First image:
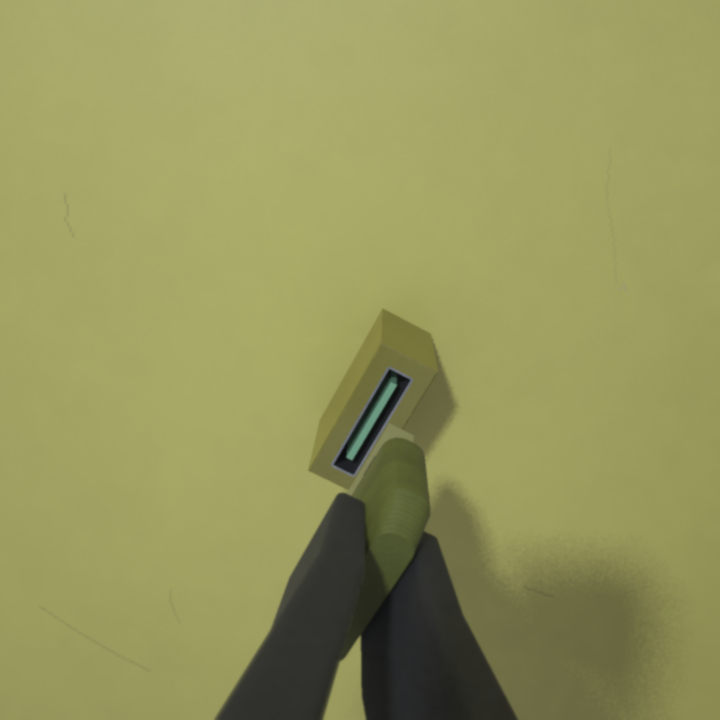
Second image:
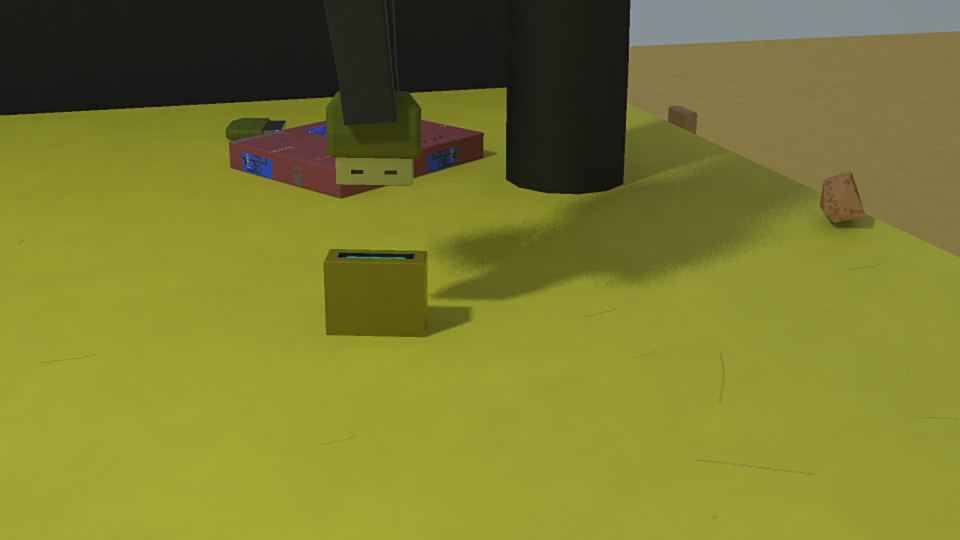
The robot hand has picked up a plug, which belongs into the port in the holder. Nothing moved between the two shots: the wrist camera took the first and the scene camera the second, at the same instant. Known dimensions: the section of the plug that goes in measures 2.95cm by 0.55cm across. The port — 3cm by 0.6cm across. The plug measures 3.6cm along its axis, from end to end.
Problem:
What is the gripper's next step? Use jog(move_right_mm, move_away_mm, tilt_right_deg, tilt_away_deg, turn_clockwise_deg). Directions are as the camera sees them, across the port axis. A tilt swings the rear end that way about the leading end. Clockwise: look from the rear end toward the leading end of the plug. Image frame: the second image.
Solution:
jog(-0.2, 0.1, 0, 0, 0)
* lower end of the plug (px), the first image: (366, 484)
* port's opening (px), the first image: (370, 423)
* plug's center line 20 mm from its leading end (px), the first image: (363, 541)
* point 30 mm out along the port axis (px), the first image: (367, 485)
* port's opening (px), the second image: (376, 255)
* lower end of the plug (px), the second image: (375, 183)
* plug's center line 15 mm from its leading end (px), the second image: (374, 145)
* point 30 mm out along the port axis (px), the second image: (374, 182)
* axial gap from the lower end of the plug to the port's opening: 30 mm
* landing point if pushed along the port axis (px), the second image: (376, 256)
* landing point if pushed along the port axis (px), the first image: (370, 423)
